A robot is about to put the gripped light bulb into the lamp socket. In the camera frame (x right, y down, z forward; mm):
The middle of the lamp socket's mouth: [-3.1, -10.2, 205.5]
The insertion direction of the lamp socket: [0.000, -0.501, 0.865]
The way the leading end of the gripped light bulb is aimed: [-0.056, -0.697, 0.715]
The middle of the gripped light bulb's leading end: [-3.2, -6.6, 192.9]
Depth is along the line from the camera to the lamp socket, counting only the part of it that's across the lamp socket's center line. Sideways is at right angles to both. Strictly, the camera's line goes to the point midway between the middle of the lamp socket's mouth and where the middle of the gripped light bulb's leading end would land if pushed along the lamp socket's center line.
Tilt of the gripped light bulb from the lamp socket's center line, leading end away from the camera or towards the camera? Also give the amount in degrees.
14° towards
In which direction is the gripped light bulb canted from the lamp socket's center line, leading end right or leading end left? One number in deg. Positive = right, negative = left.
-4
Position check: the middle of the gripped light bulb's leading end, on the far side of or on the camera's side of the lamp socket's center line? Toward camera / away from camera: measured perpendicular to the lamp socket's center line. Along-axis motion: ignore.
camera's side
